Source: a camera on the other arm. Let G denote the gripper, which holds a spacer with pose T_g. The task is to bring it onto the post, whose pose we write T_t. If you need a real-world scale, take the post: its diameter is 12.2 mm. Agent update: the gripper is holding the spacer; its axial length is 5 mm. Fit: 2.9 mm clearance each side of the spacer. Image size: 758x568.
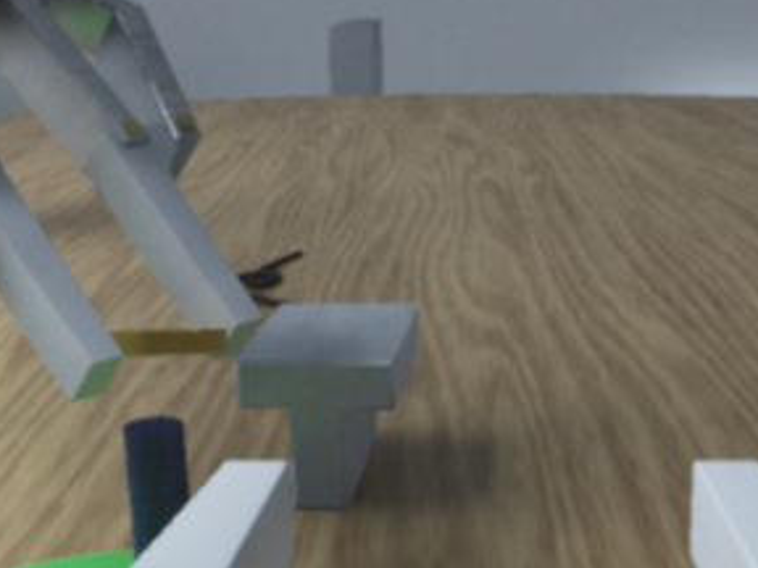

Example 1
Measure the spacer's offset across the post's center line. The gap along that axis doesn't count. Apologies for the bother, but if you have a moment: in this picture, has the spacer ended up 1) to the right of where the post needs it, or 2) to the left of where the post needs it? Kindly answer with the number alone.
1
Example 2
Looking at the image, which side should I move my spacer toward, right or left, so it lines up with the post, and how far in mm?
Left, 1 mm
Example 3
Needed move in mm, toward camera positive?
6 mm
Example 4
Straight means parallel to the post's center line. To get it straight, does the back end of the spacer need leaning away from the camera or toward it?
Toward the camera
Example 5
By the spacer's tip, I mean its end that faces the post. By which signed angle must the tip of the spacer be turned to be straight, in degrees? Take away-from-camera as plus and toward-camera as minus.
+13°
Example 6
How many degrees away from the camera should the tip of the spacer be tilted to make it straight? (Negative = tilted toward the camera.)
13°
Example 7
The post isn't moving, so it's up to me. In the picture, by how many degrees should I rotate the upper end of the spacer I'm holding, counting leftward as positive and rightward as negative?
3°
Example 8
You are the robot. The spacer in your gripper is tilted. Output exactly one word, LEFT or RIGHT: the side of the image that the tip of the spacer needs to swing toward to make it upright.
RIGHT
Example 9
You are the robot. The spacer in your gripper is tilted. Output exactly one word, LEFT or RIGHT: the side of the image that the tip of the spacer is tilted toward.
LEFT
